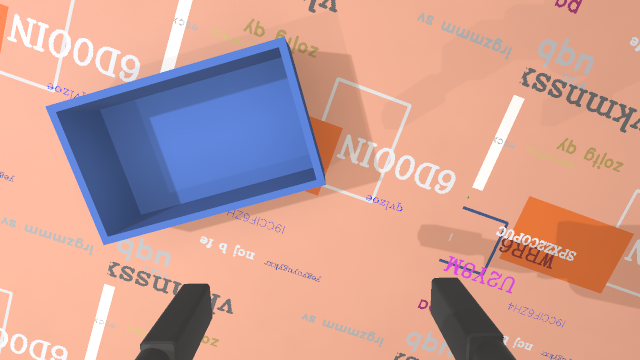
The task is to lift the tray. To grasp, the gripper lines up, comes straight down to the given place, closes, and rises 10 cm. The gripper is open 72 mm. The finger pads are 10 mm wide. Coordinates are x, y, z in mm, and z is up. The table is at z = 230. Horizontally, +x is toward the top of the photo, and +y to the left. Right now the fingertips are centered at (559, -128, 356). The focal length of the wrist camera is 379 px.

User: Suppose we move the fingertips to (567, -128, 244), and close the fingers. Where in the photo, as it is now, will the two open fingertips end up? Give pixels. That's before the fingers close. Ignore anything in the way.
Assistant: (261, 194) and (378, 192)

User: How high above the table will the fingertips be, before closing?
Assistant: 14 mm

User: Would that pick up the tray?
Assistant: No.
